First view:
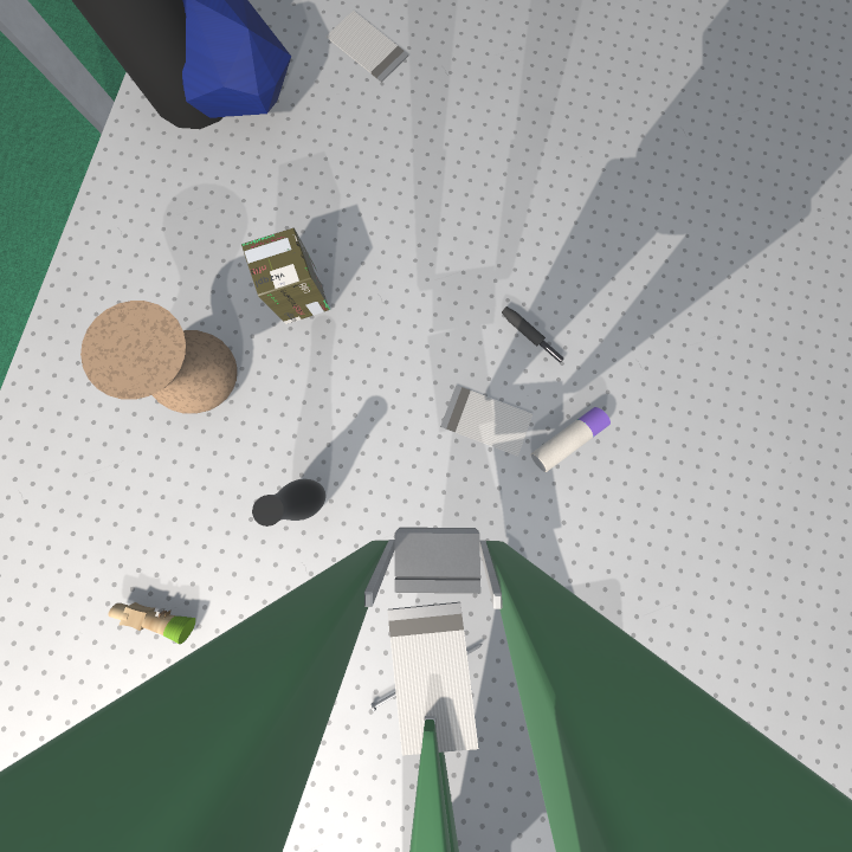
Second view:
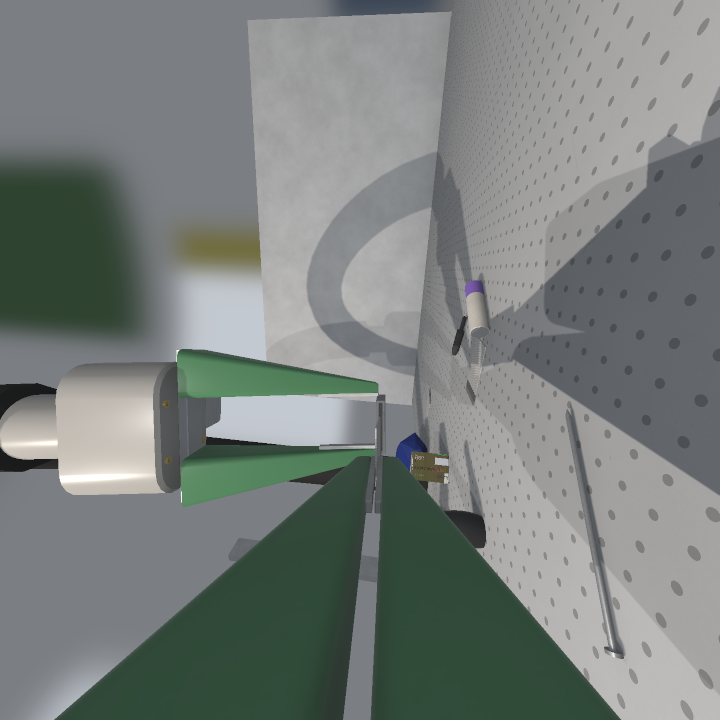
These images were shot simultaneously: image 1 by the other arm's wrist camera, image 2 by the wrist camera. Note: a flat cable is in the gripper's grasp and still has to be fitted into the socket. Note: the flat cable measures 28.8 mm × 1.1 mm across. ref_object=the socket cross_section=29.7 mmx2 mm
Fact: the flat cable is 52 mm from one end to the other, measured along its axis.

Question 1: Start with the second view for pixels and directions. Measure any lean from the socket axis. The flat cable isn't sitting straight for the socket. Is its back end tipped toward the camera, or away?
Toward

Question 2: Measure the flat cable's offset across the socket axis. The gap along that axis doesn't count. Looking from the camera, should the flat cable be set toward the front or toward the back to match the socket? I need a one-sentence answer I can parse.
It should be set toward the front.
